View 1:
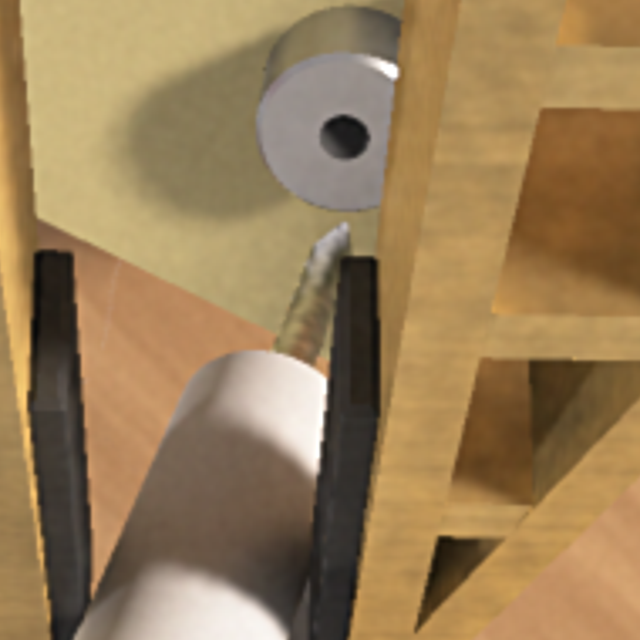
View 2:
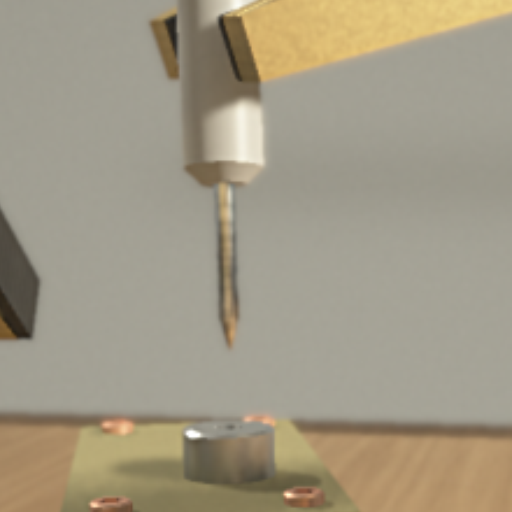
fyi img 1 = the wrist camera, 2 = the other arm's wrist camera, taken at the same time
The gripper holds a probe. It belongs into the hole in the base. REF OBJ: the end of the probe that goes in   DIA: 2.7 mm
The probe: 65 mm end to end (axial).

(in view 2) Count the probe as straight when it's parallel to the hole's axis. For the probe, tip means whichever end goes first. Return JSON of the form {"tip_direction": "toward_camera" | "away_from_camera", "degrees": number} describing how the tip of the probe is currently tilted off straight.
{"tip_direction": "toward_camera", "degrees": 8}
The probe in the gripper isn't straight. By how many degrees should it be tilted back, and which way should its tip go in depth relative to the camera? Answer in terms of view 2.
8°, tip away from the camera
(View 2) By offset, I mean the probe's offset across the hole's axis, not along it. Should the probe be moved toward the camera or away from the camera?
away from the camera
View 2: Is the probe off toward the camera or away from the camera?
toward the camera
